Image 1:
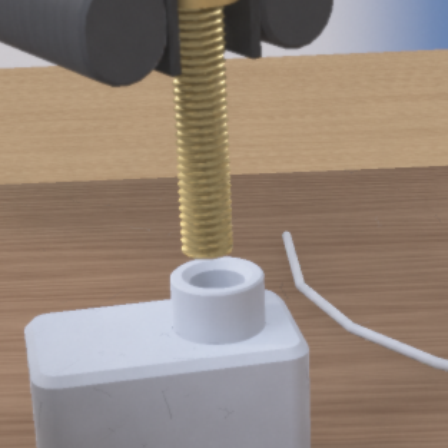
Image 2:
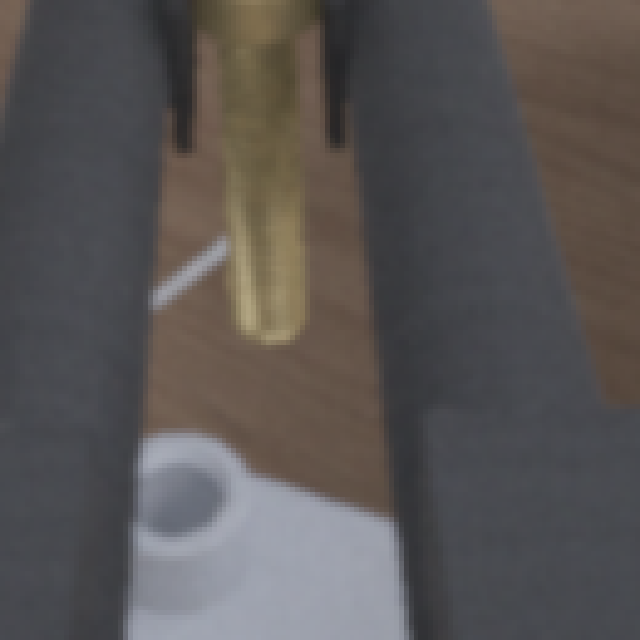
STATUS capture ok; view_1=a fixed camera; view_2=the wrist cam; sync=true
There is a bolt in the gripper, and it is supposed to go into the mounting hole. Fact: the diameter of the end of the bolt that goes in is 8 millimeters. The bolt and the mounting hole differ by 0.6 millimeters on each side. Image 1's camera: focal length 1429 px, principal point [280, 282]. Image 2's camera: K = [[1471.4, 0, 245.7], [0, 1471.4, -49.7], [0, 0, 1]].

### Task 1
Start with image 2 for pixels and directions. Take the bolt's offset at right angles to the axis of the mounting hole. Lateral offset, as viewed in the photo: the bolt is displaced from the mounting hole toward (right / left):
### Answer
Right
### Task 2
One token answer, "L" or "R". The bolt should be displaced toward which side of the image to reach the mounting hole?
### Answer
L
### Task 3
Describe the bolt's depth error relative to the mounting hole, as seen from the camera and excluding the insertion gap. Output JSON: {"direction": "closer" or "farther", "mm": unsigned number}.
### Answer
{"direction": "farther", "mm": 12}
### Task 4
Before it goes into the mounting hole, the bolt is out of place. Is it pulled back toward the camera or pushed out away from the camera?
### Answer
Pushed out
